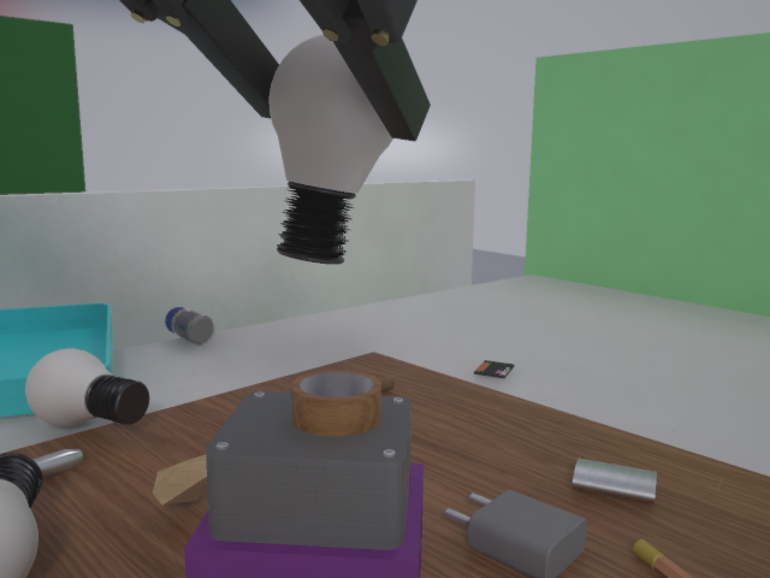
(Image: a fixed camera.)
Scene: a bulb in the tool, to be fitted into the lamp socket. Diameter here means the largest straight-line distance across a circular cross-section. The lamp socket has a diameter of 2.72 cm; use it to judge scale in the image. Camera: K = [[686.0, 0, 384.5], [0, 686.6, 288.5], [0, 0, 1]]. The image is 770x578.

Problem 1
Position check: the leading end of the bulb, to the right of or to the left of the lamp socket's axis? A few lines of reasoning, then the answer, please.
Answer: Leading end at [310, 257], lamp socket at [336, 384]
Gap along the axis ≈ 46.0 mm
Pushed straight in, it lands at [311, 377]
Its miss has a component of 25.0 px to the left
Scale that way ≈ 2.68 px/mm
Offset = 25.0 / 2.68 = 9.3 mm
Final answer: left
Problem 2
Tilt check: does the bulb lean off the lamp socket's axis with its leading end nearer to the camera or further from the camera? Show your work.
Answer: If it were straight, the bulb would be seen about 81° from end-on
It's seen about 82° from end-on
Its rear end leans 82 - 81 = 1° further from the camera, so its leading end points nearer to the camera
Final answer: nearer
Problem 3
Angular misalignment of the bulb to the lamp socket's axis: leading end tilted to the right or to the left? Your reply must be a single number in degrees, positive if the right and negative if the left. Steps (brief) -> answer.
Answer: Leading end at [310, 257]
50 mm back along its center line: [333, 119]
If it were straight, that would be at [308, 116]
The difference has a component of 24.9 px to the right
At about 2.85 px/mm, that's 24.9 / 2.85 = 8.7 mm
Its rear end leans asin(8.7 / 50) = 10° that way, so its leading end points to the left
Final answer: -10
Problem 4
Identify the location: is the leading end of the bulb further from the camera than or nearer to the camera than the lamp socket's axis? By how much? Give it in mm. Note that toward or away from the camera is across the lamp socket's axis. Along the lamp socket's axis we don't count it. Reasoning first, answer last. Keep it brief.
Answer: Leading end at [310, 257], lamp socket at [336, 384]
Gap along the axis ≈ 46.0 mm
Pushed straight in, it lands at [311, 377]
Its miss has a component of 7.6 px further from the camera
Scale that way ≈ 0.89 px/mm
Offset = 7.6 / 0.89 = 8.5 mm
Final answer: further, 8.5 mm
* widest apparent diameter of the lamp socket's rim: 74 px
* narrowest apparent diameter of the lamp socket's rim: 25 px
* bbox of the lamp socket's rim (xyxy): [299, 372, 373, 397]
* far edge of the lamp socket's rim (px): [335, 372]
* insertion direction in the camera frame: [-0.01, 0.98, 0.20]
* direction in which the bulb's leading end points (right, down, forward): [-0.18, 0.97, 0.16]
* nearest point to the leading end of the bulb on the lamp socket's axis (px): [336, 261]
